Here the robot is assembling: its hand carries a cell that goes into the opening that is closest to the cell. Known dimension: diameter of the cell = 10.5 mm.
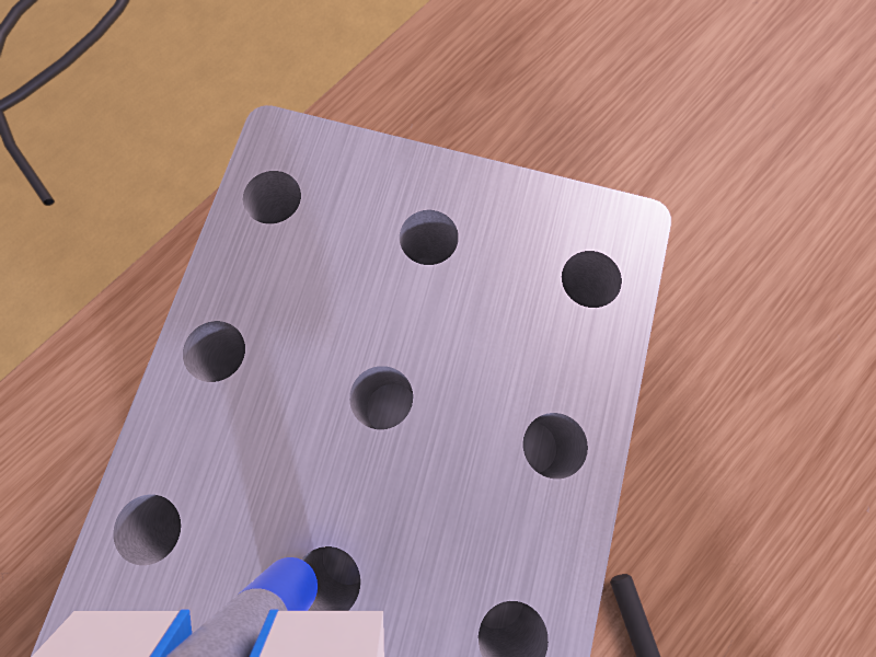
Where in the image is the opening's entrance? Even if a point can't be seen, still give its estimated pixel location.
(326, 583)

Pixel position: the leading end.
(289, 586)

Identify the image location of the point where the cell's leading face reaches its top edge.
(290, 557)

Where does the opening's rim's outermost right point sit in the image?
(360, 583)

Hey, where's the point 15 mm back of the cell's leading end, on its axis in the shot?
(263, 615)

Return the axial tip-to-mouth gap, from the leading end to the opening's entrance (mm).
2 mm

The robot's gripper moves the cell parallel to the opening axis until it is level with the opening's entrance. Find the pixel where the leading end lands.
(292, 584)

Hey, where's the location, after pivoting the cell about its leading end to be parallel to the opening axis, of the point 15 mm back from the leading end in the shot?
(264, 609)

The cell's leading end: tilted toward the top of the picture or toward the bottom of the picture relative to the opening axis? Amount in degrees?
up, 3.5 degrees

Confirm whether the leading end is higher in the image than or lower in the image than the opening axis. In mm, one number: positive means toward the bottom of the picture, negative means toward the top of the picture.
0
